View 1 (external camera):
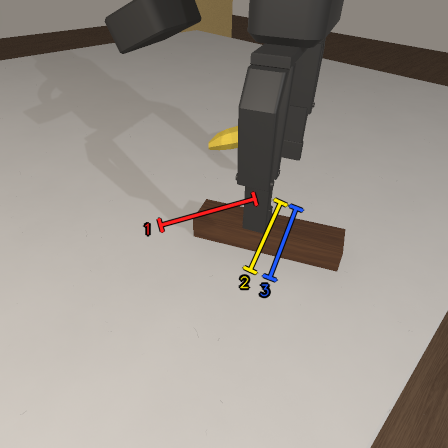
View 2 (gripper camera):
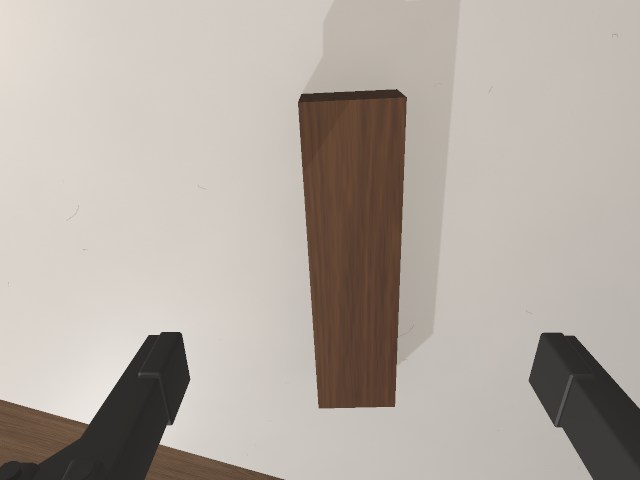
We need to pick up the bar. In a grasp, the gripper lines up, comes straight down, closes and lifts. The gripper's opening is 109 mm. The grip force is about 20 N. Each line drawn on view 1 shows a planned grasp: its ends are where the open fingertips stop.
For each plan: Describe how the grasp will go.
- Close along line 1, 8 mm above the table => It slips out as the fingers close.
